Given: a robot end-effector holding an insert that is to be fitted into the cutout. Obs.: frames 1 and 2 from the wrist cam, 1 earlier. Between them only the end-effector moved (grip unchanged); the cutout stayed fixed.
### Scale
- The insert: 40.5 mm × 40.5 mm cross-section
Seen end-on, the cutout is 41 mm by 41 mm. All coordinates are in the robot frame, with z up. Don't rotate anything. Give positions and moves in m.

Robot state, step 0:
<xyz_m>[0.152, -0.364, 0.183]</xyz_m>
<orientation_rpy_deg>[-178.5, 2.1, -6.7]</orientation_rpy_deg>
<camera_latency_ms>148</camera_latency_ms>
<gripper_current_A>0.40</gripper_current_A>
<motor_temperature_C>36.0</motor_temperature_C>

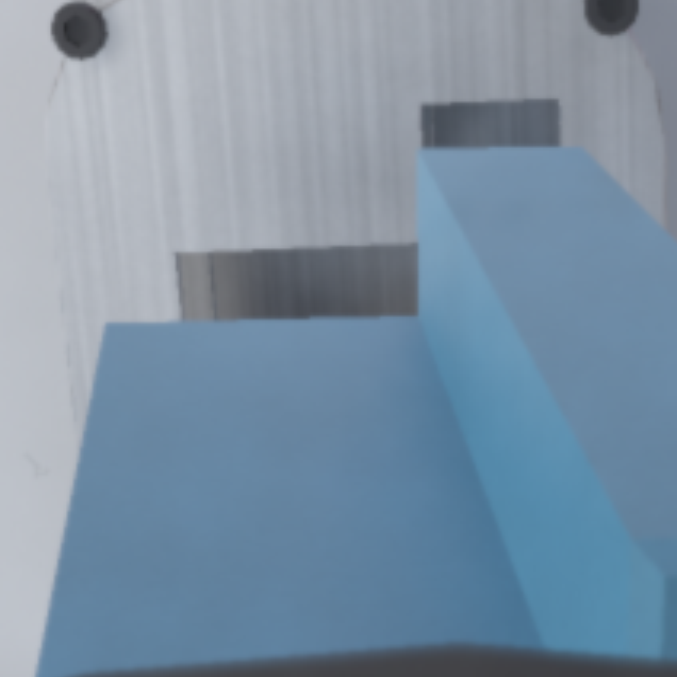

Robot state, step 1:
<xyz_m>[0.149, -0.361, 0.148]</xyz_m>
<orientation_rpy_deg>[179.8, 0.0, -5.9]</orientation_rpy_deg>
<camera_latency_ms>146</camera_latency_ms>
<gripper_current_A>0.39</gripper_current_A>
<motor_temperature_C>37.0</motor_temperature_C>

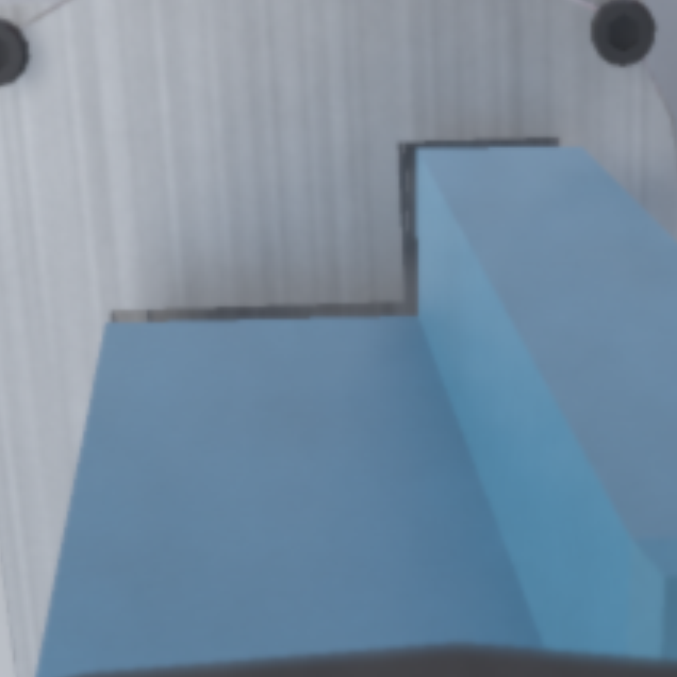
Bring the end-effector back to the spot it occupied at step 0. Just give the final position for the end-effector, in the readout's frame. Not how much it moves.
[0.152, -0.364, 0.183]

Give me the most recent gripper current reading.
0.39 A

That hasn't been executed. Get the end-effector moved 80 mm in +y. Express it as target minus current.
[0.000, 0.080, 0.000]
